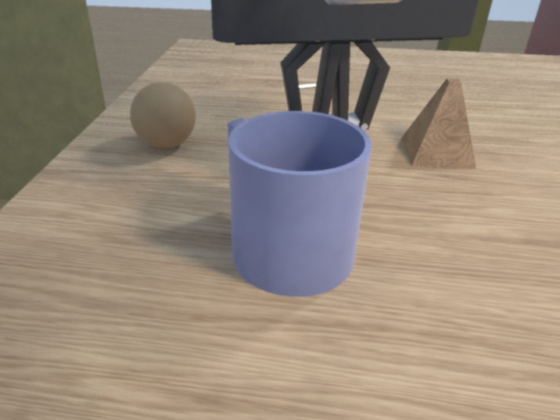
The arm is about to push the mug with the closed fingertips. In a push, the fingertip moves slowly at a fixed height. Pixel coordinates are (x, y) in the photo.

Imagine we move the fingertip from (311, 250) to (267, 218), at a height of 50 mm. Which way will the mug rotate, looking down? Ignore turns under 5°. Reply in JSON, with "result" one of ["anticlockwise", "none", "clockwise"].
{"result": "clockwise"}

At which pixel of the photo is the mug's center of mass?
(289, 205)

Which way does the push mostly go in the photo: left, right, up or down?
left
